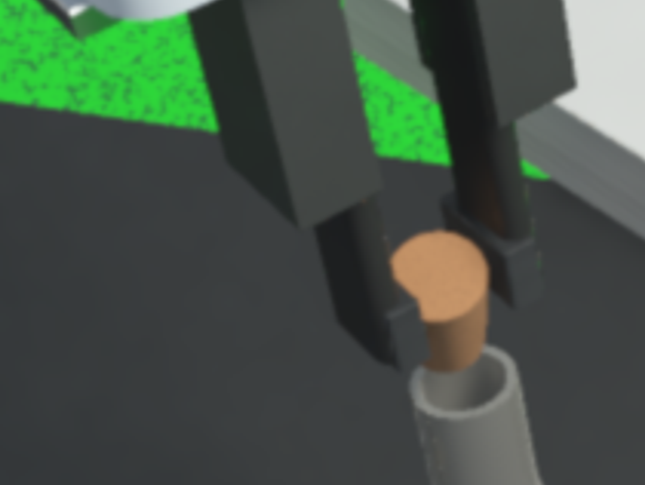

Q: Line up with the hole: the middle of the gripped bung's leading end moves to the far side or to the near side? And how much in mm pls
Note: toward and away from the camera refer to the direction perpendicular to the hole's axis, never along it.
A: 3.1 mm to the far side

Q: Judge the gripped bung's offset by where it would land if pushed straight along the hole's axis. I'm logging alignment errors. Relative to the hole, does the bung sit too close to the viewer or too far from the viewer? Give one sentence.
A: It sits too close to the viewer.

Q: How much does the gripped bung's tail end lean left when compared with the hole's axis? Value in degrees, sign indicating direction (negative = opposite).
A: -1.9

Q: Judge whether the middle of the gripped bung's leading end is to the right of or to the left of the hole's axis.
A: left

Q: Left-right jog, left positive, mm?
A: -1.6 mm

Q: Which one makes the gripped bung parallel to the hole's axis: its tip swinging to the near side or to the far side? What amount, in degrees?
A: 23.2° to the near side

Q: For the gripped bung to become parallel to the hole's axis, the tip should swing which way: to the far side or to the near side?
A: near side

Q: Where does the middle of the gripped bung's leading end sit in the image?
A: (446, 338)

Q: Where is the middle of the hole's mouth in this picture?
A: (463, 380)

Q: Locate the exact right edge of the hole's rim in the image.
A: (507, 371)

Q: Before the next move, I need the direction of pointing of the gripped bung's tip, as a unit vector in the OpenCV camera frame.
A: [0.02, 0.42, 0.90]

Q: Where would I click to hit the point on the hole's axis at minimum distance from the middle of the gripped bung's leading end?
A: (451, 326)

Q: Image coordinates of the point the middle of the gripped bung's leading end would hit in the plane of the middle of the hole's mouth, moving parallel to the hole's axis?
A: (457, 392)

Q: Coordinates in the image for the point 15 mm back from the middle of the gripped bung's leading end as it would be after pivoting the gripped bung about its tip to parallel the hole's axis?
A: (433, 281)
